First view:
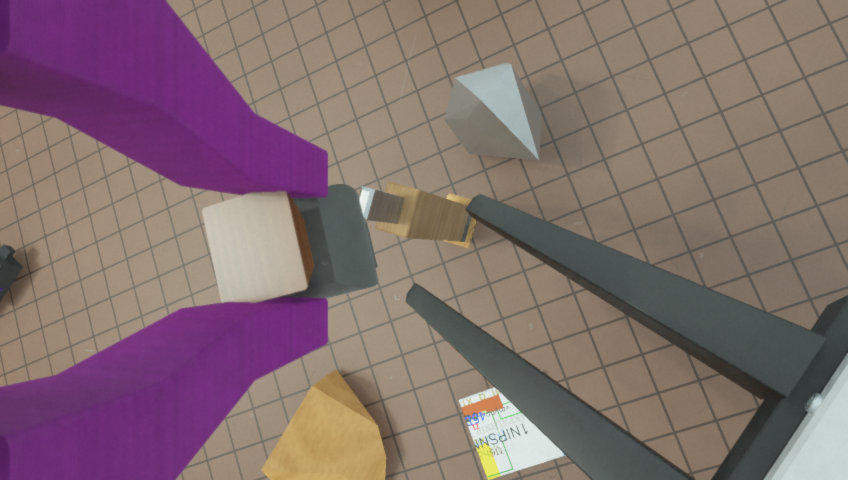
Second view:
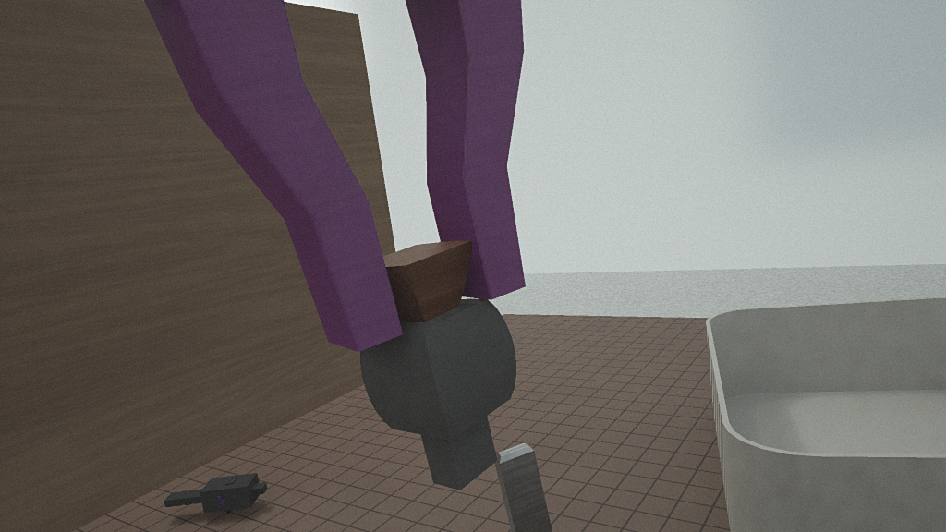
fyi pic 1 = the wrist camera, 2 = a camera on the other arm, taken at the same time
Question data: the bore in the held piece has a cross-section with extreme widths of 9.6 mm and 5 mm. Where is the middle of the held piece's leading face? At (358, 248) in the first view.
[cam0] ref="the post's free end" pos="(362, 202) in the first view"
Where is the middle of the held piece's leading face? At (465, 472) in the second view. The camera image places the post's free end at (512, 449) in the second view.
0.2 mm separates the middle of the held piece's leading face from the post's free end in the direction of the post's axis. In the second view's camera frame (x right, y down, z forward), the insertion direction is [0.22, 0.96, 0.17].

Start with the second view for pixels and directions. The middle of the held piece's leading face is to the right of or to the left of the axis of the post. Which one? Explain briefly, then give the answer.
Leading end at (465, 472), post at (512, 449)
Gap along the axis ≈ 0.2 mm
Pushed straight on, it lands at (466, 472)
Its miss has a component of 50.6 px to the left
Scale that way ≈ 4.36 px/mm
Offset = 50.6 / 4.36 = 11.6 mm
Answer: Left
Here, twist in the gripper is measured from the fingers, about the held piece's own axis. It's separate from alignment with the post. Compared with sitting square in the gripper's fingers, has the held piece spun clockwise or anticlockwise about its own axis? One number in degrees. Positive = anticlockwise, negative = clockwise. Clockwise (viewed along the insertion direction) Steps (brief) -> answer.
Across its leading end, its midline runs from (445, 487) to (484, 457)
Square in the fingers, that would run from (441, 485) to (489, 458)
So it's rolled about 14° anticlockwise
Answer: 14
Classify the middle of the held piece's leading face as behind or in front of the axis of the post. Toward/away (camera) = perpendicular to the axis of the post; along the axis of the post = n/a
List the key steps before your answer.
The second view: leading end at (465, 472), post at (512, 449)
The first view: leading end at (358, 248), post at (362, 202)
Let g be the gap along the axis, d the offset away from the second view's camera, and s the offset to the right in the second view
s ≈ -11.6 mm
In the second view it looks -2.4 mm out along the axis: 0.9 g + 0.45 d + 0.02 s = -2.4
In the first view it looks -1.3 mm out along the axis: 0.4 g + 0.87 d - 0.28 s = -1.3
Solving: g = 0.3 mm, d = -5.3 mm
Answer: In front
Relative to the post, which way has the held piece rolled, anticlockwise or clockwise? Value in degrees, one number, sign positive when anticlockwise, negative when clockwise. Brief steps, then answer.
Across its leading end, its midline runs from (445, 487) to (484, 457)
Matched to the post, that would run from (438, 482) to (493, 461)
So it's rolled about 30° anticlockwise
Answer: 30
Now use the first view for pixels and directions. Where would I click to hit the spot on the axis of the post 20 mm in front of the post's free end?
(330, 196)
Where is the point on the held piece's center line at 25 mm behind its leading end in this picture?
(316, 247)
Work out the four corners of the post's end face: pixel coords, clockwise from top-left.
(362, 190), (369, 191), (362, 215), (356, 213)
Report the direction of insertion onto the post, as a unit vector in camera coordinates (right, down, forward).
[0.30, 0.00, 0.95]
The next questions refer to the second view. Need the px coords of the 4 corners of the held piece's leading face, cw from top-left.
(432, 483), (471, 454), (498, 460), (460, 491)
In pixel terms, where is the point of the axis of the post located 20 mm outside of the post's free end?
(494, 370)
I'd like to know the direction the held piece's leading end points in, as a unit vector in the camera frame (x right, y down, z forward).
[0.22, 0.96, 0.17]
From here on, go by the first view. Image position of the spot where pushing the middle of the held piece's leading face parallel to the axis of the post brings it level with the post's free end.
(358, 248)
